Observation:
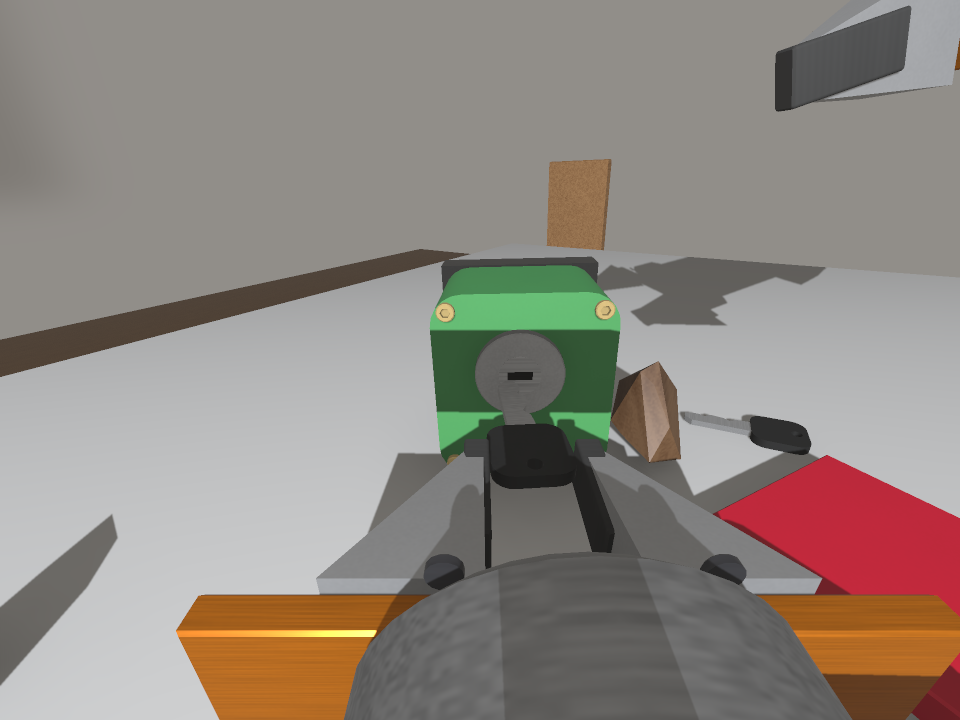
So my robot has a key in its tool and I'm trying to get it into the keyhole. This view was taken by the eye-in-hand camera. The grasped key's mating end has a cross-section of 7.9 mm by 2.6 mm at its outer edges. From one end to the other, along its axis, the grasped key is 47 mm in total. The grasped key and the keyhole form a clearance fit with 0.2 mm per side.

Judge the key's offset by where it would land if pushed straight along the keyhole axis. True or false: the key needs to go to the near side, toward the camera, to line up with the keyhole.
True

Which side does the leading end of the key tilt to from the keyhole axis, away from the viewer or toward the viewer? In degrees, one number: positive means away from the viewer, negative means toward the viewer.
-2

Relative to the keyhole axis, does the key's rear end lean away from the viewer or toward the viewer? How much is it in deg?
Away, 2°

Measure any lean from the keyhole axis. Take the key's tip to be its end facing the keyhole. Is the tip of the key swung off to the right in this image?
No.

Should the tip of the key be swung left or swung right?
It should be swung right.
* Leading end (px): (508, 384)
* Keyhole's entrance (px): (520, 376)
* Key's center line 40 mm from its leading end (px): (532, 462)
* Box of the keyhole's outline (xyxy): [507, 372, 532, 380]
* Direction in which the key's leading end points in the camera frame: [-0.08, -0.43, 0.90]
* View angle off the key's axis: 30°
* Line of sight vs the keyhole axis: 26°
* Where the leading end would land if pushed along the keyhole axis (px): (508, 383)
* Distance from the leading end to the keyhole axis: 4.7 mm
